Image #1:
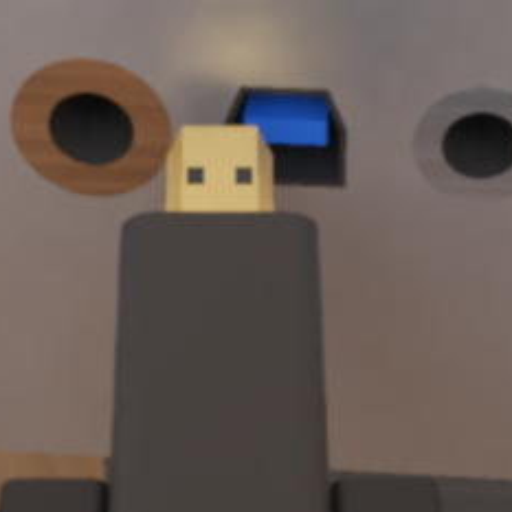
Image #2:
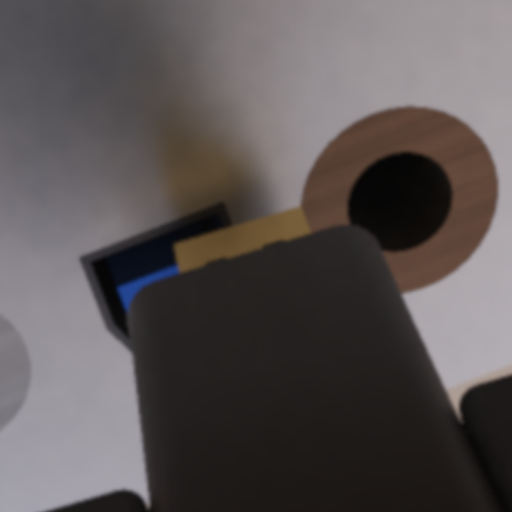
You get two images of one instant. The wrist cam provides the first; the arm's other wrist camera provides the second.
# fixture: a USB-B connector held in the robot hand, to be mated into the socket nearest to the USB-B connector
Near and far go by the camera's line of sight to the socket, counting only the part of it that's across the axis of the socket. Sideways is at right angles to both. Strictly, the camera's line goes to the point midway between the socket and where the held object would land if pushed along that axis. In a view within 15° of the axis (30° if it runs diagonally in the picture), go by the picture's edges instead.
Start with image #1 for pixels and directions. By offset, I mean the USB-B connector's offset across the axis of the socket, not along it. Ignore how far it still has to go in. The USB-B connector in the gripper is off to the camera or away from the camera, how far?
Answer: Away from the camera, 1 mm.
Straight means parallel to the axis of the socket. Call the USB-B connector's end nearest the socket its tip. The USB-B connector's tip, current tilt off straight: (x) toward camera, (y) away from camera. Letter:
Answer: x
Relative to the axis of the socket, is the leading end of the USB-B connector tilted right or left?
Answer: Left
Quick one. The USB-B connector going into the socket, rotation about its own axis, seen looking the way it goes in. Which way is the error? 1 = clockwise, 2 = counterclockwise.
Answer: 1
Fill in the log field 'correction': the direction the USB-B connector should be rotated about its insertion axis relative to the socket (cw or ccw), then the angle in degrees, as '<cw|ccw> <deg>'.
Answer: ccw 1.8
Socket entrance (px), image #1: (284, 137)
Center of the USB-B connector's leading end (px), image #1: (219, 160)
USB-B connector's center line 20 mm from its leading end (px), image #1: (219, 353)
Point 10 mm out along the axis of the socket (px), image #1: (272, 216)
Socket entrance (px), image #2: (173, 289)
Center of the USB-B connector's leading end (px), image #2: (253, 277)
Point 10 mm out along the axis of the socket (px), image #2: (207, 361)
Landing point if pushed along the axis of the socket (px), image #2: (242, 257)
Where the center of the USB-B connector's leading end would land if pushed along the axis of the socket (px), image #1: (223, 138)
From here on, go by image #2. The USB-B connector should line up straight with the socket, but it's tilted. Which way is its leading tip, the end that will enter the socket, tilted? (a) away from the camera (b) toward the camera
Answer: a
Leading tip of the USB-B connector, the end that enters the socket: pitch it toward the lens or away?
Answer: Toward the lens
